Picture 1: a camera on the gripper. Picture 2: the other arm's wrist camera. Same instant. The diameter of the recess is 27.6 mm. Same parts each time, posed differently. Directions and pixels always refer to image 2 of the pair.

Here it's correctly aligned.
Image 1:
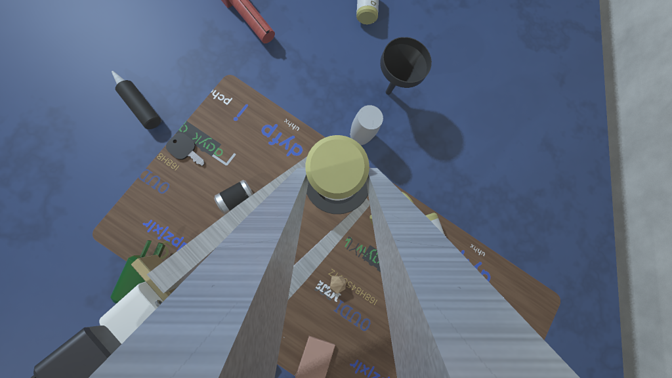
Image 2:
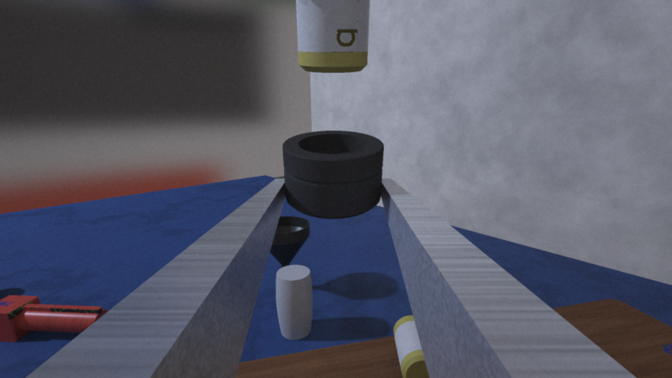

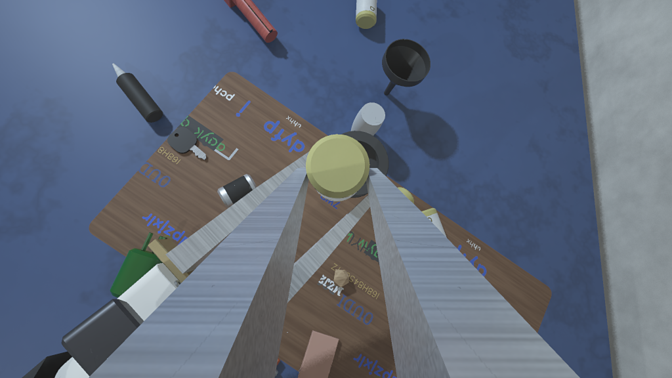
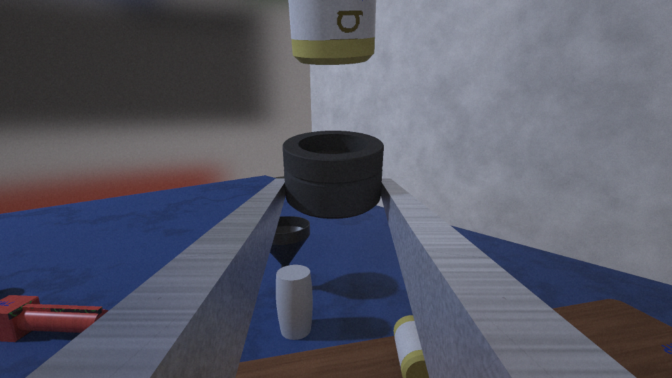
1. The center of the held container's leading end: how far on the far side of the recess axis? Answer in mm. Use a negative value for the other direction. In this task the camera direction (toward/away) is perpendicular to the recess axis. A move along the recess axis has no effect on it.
-19.0

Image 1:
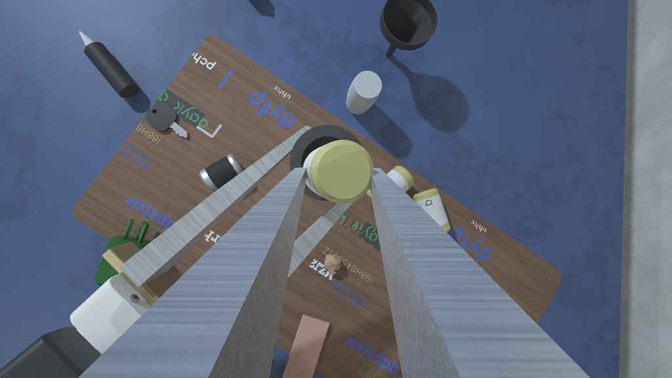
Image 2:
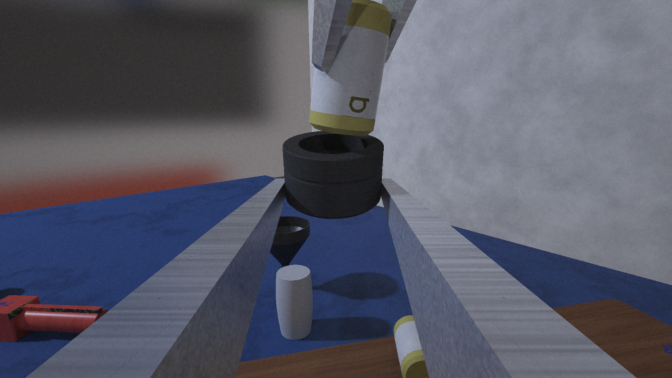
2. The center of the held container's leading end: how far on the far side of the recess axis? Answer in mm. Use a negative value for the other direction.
-3.2

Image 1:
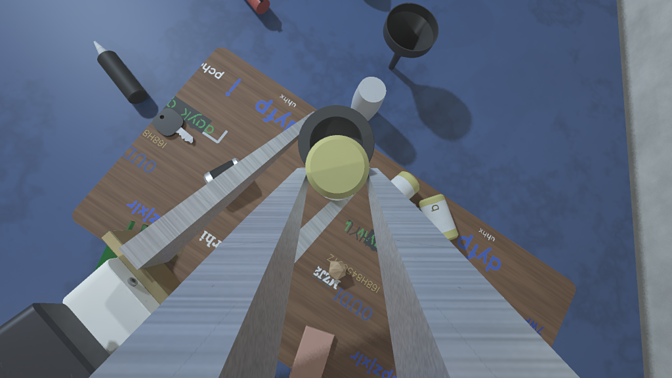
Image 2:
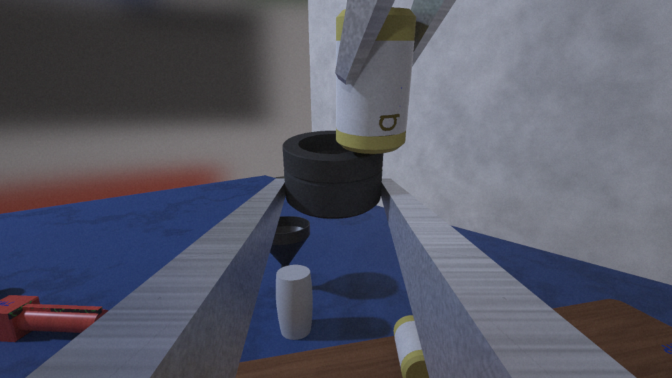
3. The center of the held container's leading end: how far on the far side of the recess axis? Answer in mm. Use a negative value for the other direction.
-10.8
